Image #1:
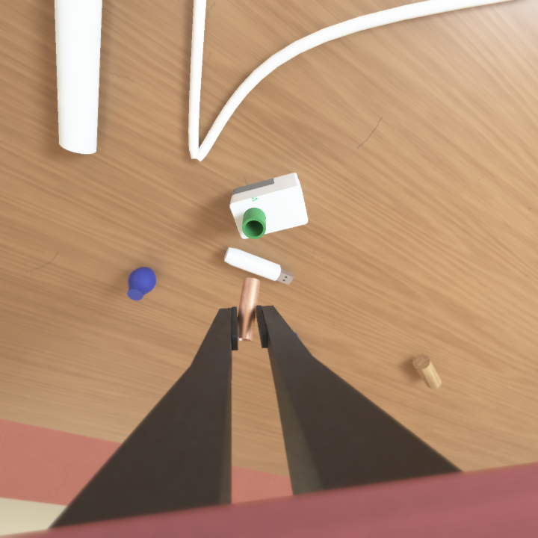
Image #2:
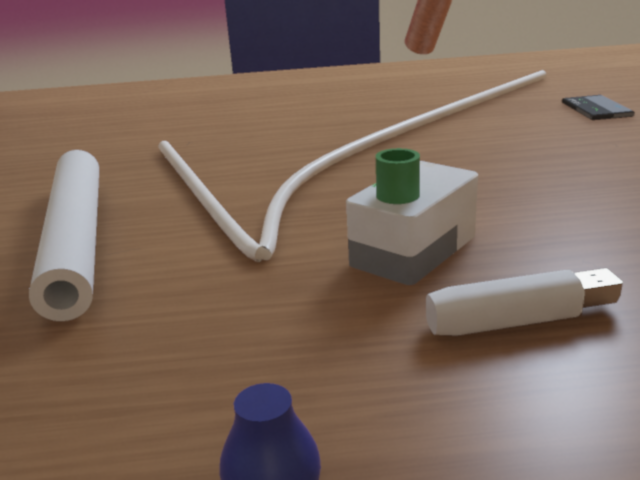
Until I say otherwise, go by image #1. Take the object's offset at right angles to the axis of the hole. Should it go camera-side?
Yes.

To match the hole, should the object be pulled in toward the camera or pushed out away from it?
Pulled in

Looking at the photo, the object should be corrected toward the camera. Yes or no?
Yes

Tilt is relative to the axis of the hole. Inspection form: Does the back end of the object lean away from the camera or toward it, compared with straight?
The back end leans 32.0° away from the camera.

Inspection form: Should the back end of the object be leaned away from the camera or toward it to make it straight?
The back end should be leaned 32.0° toward the camera.

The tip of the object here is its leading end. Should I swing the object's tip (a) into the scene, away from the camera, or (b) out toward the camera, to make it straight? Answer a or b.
a

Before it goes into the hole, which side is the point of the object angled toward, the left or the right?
It's angled toward the right.

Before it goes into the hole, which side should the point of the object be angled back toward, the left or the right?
It should be angled back toward the left.

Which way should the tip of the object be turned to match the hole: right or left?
Left
